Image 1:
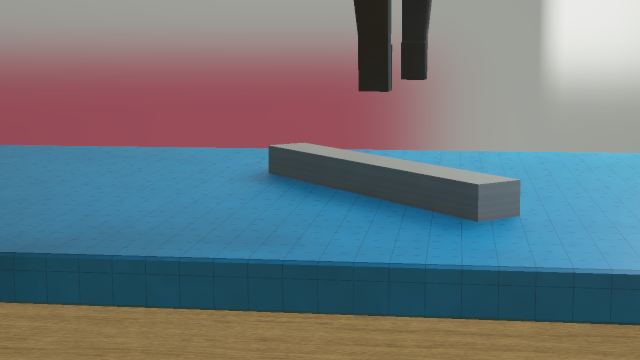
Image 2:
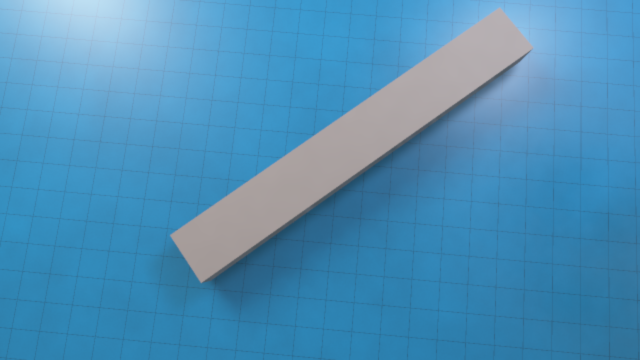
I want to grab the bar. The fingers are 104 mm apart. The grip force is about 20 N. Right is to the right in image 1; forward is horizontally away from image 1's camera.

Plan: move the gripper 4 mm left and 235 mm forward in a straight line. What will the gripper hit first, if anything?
Nothing
